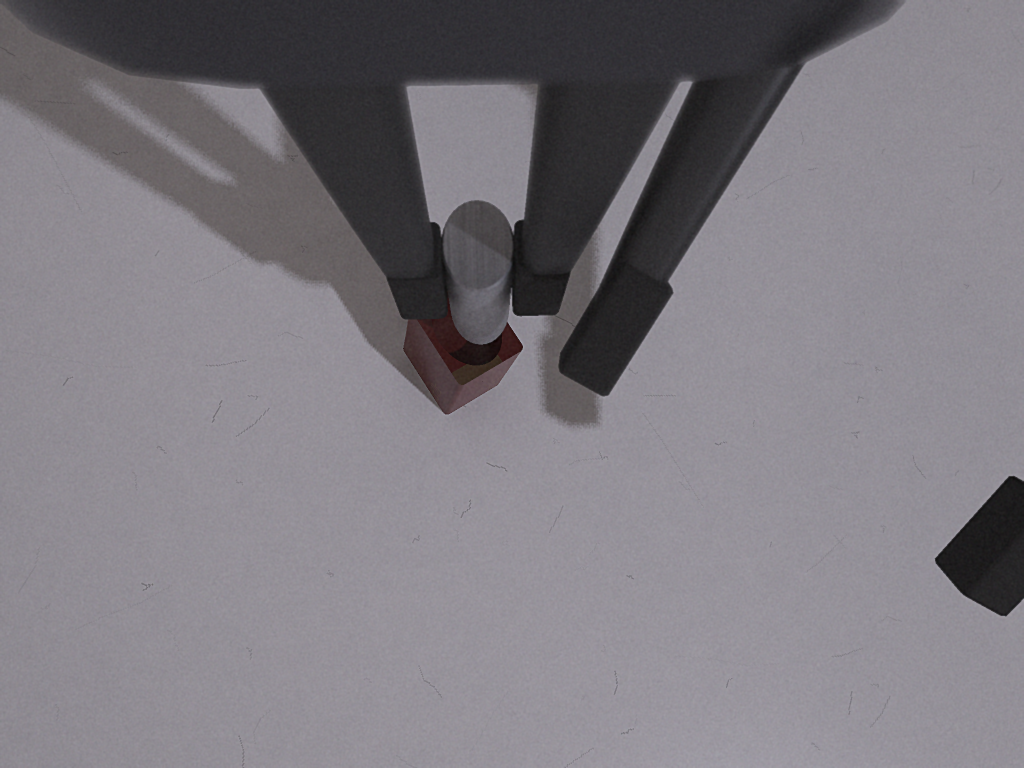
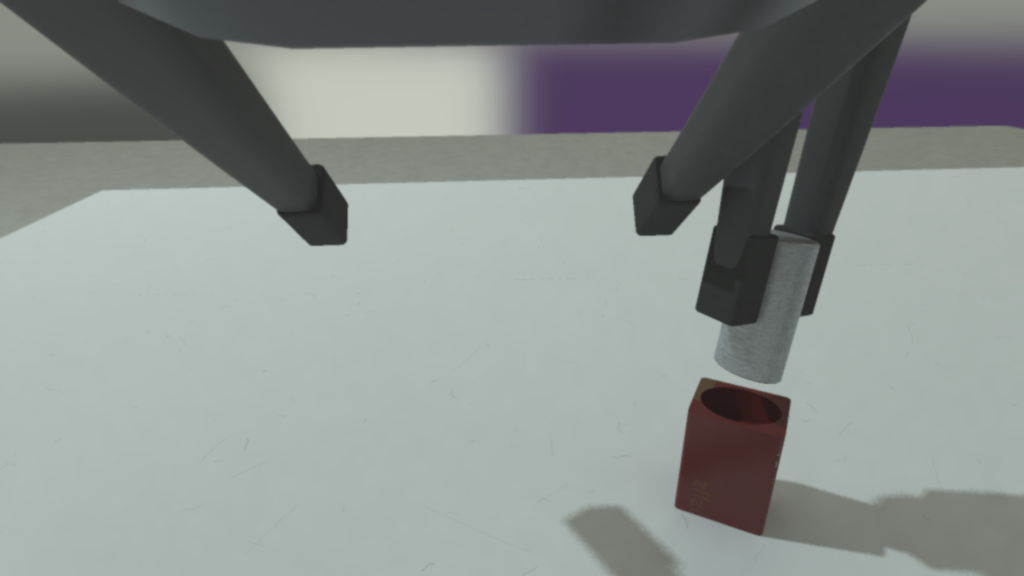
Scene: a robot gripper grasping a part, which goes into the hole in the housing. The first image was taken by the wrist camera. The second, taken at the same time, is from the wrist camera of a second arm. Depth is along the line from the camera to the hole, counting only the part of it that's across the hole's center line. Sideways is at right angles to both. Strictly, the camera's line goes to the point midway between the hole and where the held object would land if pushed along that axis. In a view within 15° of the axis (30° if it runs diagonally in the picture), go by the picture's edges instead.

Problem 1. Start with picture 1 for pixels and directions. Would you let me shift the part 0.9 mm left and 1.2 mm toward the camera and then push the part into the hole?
Not yet. Swing the part's top 8° right and 6° away from the camera, pivoting on its tip. Roll it 31° counterclockwise, as seen from its top. Then make that move, and slide it straight in.
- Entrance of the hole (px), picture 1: [467, 327]
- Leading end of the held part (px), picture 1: [480, 307]
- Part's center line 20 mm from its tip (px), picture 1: [478, 273]
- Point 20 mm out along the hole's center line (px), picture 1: [480, 295]
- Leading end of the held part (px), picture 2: [746, 368]
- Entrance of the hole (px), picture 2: [740, 404]
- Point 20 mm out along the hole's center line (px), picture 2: [753, 336]
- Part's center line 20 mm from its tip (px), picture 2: [766, 292]
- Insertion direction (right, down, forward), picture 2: [0.00, 0.91, 0.42]
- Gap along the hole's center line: 11.6 mm
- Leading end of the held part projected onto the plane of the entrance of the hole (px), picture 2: [738, 407]
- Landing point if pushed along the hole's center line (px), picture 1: [472, 324]
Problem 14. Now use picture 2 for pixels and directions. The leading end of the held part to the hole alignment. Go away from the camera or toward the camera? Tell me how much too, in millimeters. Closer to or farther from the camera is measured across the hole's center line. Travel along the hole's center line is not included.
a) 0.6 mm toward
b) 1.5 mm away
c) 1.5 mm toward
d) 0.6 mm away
b
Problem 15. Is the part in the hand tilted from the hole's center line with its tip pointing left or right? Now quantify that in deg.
Left, 4°
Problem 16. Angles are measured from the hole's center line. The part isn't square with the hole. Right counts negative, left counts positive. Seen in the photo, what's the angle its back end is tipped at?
-4°
